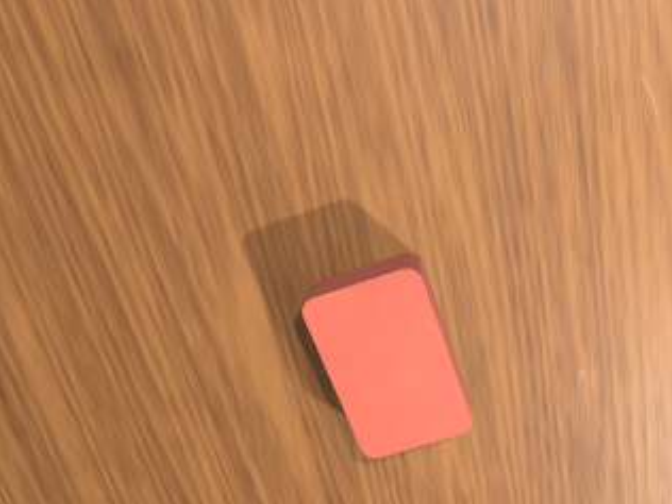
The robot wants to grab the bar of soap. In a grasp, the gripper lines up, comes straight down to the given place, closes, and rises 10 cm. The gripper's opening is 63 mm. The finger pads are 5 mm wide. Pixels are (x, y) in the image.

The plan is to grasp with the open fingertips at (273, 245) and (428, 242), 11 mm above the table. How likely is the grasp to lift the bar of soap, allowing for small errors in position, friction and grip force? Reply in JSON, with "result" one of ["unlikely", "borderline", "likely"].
{"result": "unlikely"}
